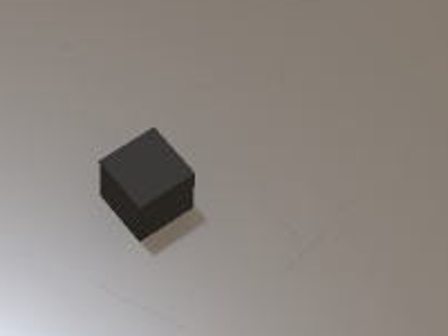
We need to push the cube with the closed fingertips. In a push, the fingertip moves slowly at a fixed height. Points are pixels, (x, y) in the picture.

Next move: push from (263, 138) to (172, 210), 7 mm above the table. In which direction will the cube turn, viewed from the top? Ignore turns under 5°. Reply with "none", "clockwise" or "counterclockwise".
clockwise
